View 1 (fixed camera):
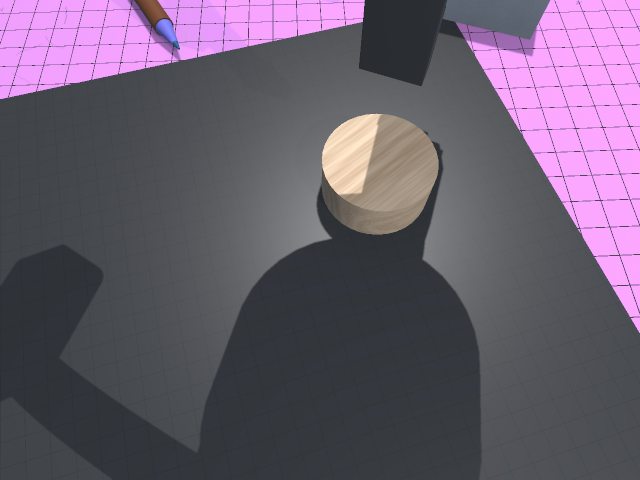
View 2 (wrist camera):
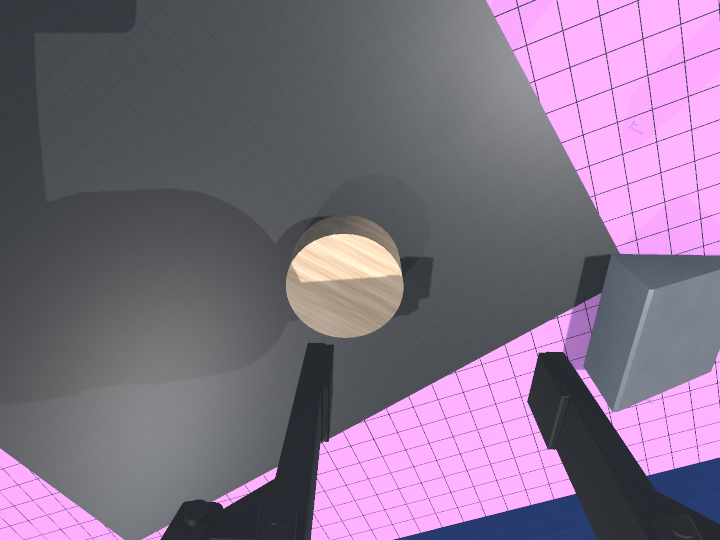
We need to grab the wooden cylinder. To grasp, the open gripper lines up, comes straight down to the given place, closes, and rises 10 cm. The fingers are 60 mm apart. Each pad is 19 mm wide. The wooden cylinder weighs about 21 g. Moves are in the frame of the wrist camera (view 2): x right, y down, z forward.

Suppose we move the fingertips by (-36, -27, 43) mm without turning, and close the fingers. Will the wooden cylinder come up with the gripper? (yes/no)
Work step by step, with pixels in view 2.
Open fingertips: (246, 277) and (402, 283)
Their height above the table: 23 mm
Way in: clear.
Between the pads: nothing. They close 3 mm short of it.
Answer: no

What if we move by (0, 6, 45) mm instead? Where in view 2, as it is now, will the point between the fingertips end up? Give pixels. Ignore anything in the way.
(416, 366)

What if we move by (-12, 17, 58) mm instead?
(383, 386)

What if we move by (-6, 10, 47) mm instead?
(401, 373)

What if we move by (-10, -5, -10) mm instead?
(403, 364)

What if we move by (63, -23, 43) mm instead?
(580, 289)

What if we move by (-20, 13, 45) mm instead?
(365, 384)

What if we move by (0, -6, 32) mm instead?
(420, 338)
